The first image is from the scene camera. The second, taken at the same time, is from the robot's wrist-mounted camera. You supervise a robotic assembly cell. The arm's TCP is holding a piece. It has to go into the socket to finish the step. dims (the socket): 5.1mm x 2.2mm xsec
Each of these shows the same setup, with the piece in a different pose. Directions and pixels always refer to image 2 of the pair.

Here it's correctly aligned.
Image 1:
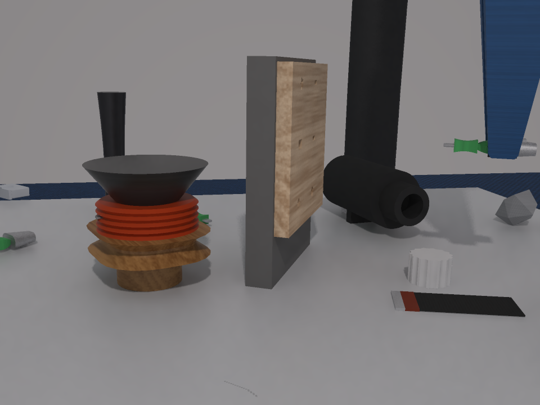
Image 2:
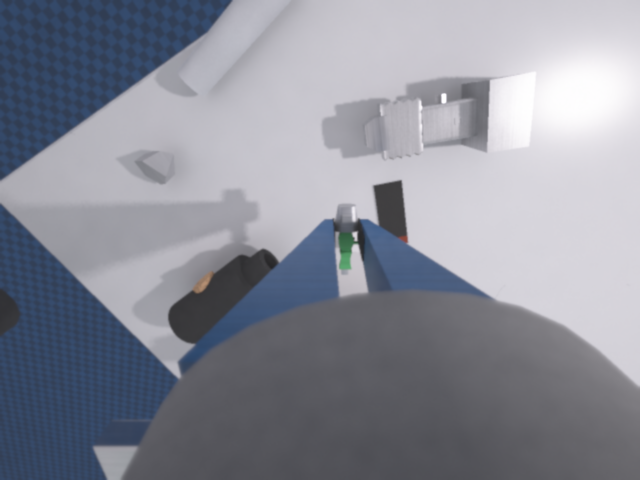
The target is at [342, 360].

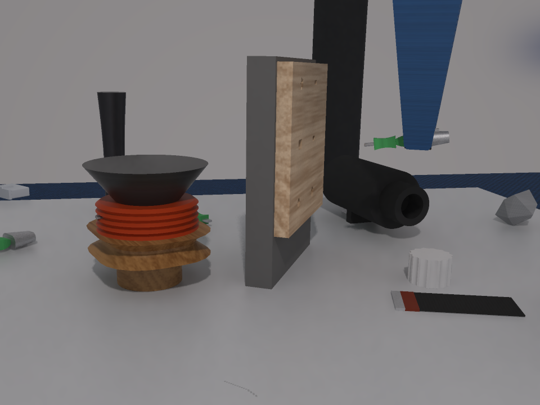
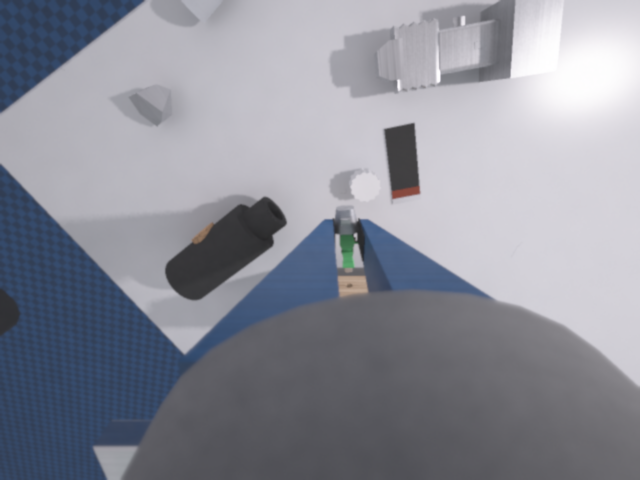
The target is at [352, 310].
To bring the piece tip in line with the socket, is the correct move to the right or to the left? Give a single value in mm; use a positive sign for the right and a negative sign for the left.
3
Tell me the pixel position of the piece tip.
[348, 271]
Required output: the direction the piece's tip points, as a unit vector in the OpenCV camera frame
[0.08, 0.85, 0.52]
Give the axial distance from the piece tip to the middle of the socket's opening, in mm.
25

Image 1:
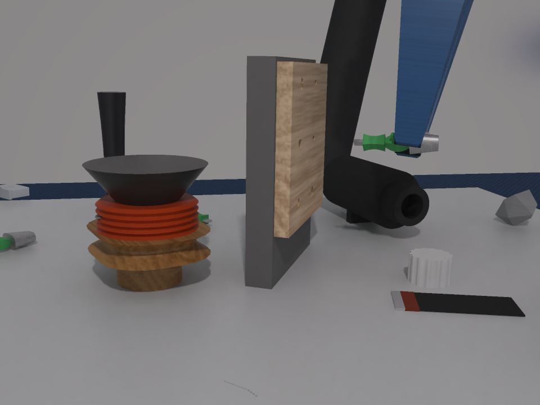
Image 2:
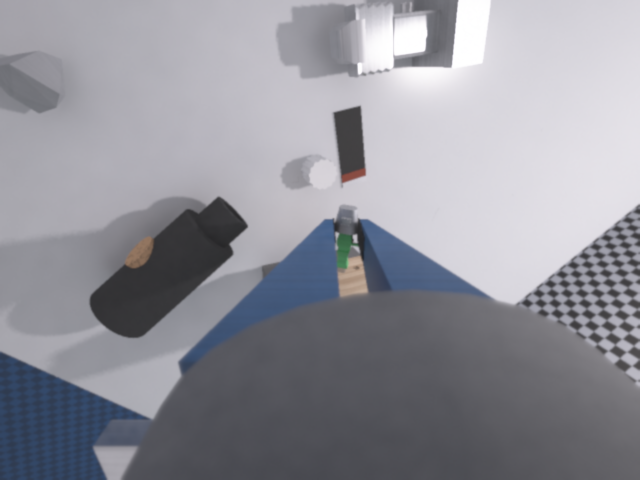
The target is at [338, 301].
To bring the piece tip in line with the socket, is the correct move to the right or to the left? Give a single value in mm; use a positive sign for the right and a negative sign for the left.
0
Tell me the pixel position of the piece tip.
[341, 272]
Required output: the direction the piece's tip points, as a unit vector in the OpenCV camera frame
[-0.07, 0.86, 0.50]
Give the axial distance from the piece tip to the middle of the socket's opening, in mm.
20

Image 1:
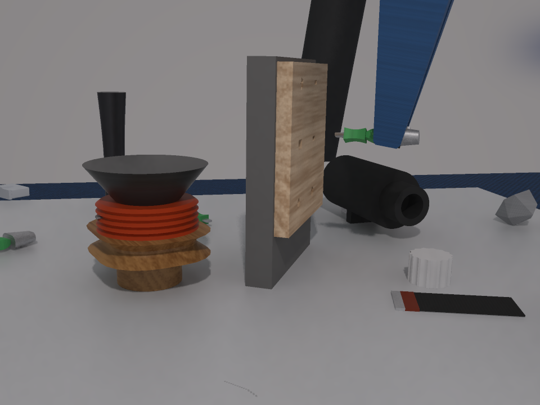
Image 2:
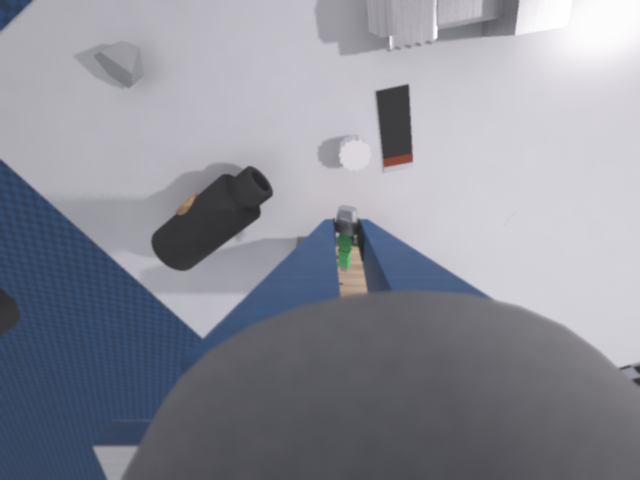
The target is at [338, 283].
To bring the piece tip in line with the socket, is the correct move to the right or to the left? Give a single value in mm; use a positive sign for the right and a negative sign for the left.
-3
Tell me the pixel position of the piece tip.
[343, 271]
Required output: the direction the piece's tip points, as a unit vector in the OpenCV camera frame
[-0.02, 0.84, 0.54]
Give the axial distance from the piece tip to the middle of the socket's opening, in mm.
11

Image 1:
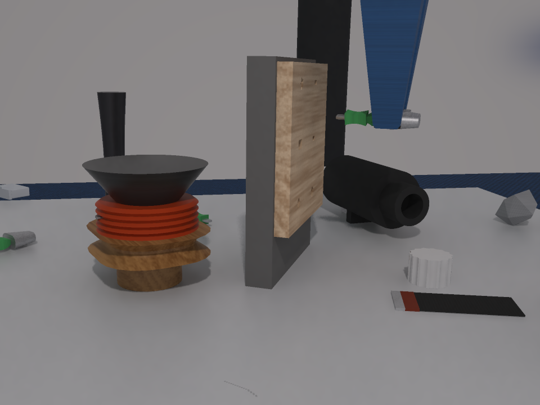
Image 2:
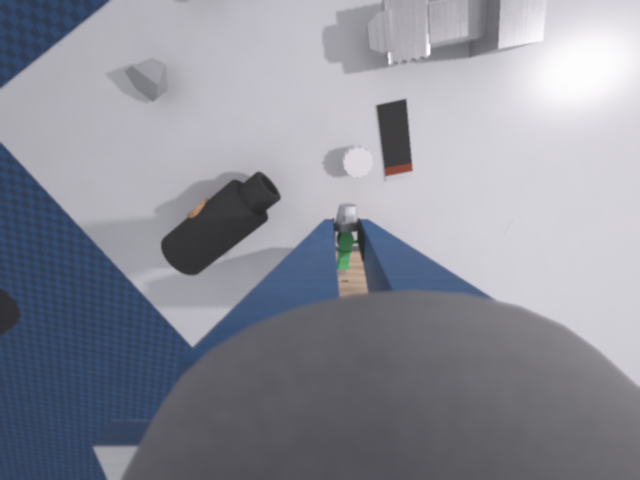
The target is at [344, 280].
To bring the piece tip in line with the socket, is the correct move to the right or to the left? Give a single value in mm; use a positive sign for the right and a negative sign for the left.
1
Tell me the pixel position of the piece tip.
[341, 274]
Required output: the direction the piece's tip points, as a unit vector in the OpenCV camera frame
[-0.06, 0.92, 0.39]
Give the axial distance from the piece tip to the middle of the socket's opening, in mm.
11
